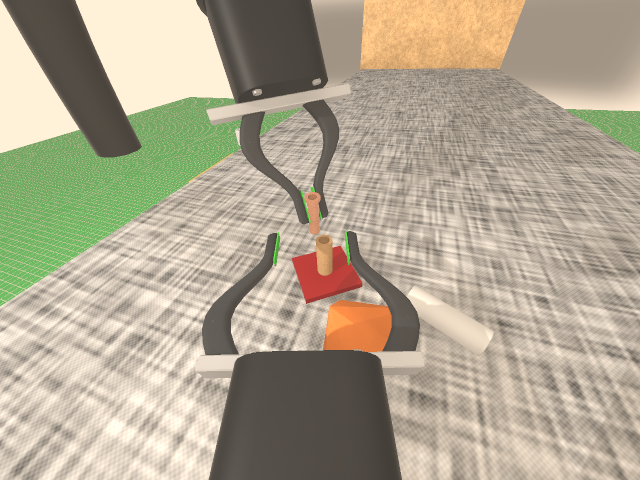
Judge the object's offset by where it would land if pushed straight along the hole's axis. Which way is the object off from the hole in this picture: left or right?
left
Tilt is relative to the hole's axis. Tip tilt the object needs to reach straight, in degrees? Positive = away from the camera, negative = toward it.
-7.6°
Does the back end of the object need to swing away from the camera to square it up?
Yes
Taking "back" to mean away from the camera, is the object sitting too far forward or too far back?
too far back
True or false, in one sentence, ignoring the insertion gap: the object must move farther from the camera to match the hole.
False, it must not move farther from the camera.
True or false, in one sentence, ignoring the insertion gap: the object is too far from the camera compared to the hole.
True, it is too far from the camera.
